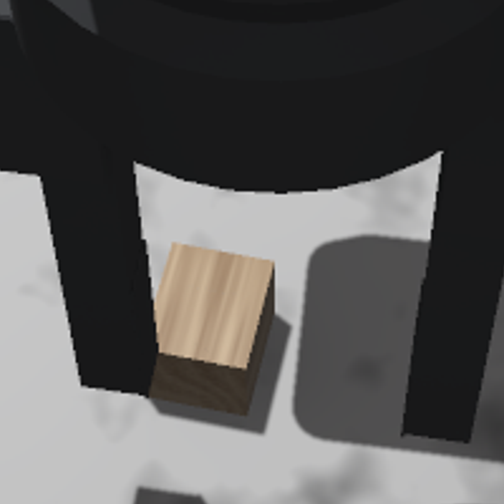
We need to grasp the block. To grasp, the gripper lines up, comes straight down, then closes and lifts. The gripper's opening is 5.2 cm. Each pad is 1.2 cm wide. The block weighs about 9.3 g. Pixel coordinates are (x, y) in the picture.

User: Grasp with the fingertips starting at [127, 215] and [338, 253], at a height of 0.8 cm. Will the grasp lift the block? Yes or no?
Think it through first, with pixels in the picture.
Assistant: Way in: clear.
Between the pads: nothing. They close 0.8 cm to the side of it.
Answer: No
